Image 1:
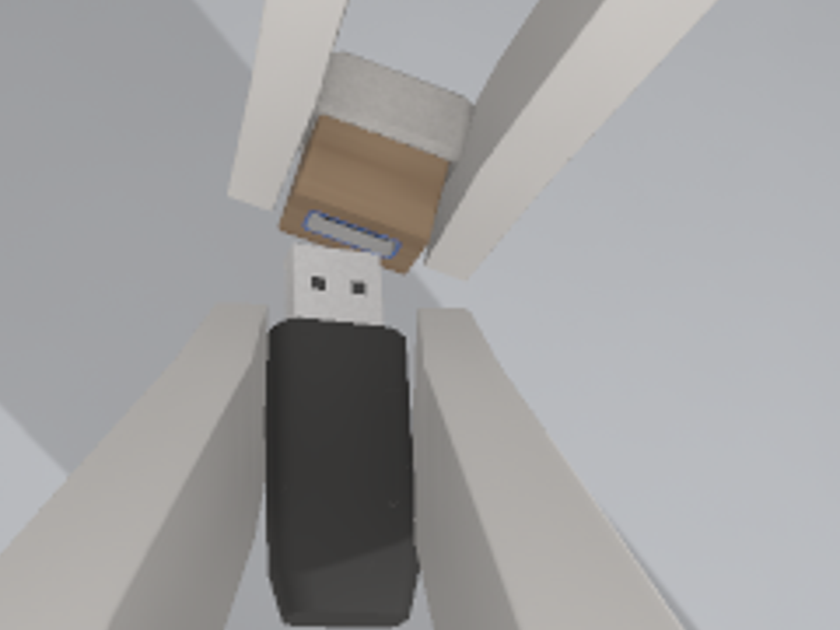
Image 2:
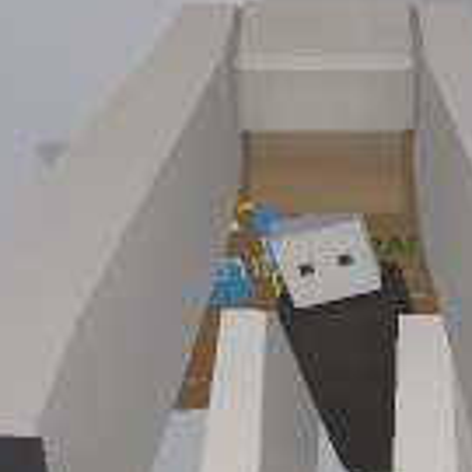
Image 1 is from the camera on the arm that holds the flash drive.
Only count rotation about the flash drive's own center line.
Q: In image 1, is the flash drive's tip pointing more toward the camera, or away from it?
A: away
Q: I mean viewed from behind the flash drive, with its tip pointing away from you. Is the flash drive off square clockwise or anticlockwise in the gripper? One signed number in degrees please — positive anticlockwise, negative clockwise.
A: -17.9
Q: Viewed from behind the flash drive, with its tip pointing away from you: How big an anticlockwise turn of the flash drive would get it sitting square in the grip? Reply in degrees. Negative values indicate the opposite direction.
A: 17.9
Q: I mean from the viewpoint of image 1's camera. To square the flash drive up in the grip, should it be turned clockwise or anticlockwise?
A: anticlockwise
